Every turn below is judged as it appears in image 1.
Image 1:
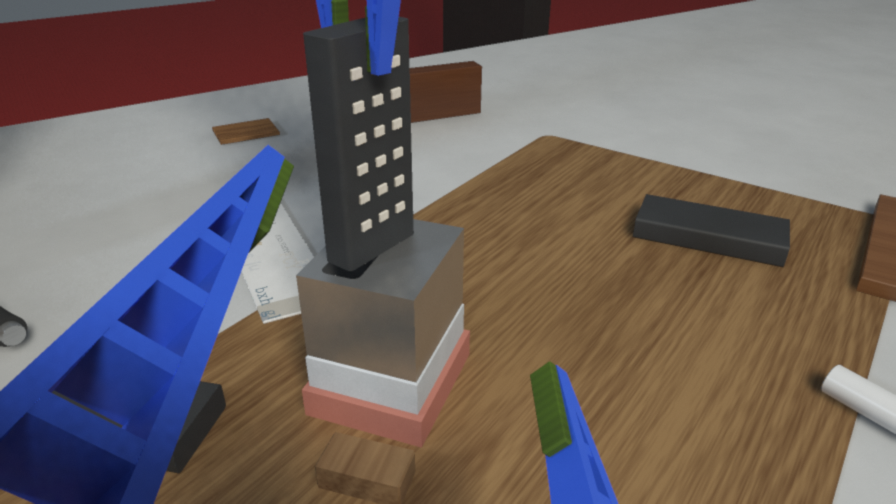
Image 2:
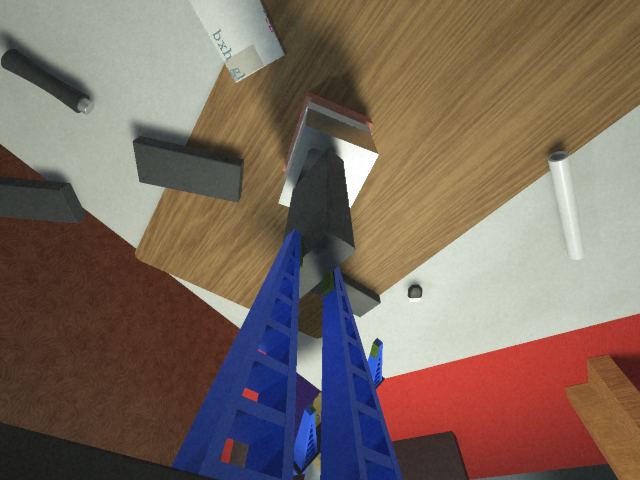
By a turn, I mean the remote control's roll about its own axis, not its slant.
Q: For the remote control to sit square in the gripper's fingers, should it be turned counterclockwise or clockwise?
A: clockwise
